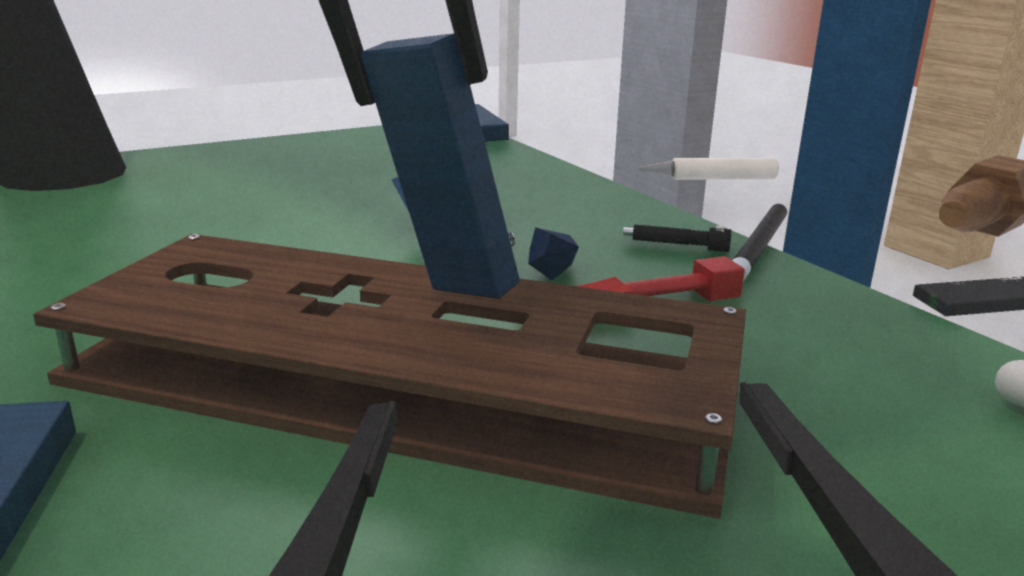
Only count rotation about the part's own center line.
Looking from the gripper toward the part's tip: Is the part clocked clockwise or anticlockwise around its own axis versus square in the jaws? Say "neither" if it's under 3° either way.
clockwise
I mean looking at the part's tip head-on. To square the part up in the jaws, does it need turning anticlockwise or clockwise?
clockwise
